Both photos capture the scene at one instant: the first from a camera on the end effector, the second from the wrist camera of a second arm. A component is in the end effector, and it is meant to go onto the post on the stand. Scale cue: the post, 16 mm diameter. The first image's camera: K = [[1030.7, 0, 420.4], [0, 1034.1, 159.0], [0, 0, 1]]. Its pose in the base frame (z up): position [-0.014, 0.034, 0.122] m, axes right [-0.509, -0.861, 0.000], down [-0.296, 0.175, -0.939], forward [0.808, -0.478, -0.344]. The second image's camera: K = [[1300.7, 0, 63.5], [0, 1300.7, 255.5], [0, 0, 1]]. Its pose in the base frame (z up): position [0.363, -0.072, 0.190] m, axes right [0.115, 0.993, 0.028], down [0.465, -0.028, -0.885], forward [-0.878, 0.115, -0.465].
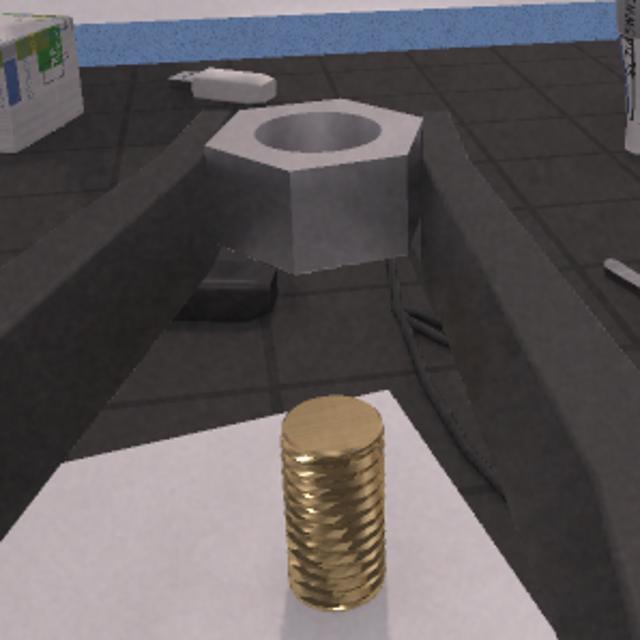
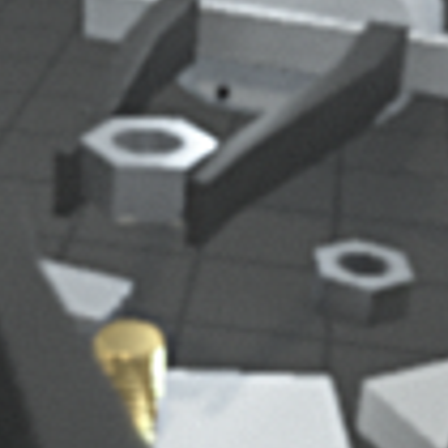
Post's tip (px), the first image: (332, 422)
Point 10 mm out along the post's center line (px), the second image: (131, 300)
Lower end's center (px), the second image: (145, 197)

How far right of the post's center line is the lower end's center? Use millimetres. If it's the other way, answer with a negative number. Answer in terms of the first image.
-0.5
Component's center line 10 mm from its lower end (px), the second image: (148, 156)
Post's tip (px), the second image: (129, 337)
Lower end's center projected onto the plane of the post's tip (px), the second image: (137, 328)
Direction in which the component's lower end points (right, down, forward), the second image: [-0.03, 0.88, 0.47]
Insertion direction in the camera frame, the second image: [-0.03, 0.88, 0.47]

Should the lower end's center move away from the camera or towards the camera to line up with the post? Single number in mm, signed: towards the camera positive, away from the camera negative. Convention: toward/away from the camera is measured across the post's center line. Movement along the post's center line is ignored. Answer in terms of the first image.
-4.9

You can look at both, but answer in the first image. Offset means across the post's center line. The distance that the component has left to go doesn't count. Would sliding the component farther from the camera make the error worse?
No
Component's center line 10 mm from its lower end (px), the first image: (319, 157)

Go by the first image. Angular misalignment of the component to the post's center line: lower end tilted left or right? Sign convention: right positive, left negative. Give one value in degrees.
0
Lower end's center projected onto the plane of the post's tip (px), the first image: (329, 442)
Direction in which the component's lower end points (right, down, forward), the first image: [0.00, 0.94, 0.34]
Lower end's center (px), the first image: (321, 227)
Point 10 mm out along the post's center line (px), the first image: (330, 364)

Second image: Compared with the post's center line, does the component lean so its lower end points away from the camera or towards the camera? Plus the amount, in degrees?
0 degrees
